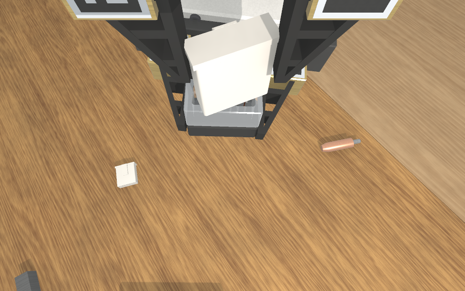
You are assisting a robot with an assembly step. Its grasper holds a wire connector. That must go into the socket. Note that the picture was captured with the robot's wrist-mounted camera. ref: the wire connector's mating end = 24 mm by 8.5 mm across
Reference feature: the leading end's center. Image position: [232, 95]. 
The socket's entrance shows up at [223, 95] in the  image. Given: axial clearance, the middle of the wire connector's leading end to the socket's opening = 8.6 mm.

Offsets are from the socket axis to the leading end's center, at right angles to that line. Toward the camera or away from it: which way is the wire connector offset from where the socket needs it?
Toward
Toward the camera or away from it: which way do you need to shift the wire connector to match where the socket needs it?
Away
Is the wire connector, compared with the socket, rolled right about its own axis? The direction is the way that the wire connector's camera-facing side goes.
Yes
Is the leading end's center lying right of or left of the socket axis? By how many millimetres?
Right, 3.1 mm
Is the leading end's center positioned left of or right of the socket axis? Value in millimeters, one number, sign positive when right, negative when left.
3.1
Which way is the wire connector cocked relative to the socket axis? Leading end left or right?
Right
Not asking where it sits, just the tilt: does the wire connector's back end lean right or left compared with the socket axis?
Left
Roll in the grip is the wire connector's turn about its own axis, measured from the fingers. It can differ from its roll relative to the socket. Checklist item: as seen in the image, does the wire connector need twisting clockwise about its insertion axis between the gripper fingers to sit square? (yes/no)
Yes
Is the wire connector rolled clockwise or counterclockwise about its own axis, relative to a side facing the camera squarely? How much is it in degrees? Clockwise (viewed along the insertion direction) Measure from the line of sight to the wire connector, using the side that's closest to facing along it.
Counterclockwise, 23°
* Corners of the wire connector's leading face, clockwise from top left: [196, 97], [257, 75], [268, 93], [205, 117]
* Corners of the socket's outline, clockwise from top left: [192, 84], [254, 87], [255, 106], [191, 104]
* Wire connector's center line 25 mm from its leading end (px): [232, 44]
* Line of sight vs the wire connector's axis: 33°
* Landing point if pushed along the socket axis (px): [231, 108]
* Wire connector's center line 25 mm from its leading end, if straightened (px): [238, 44]
